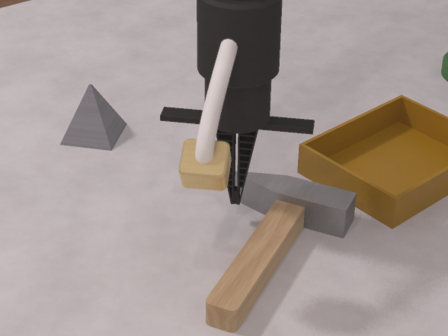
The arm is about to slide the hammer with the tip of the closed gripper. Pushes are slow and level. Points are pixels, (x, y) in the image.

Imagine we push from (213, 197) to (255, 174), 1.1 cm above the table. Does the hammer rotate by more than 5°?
Yes
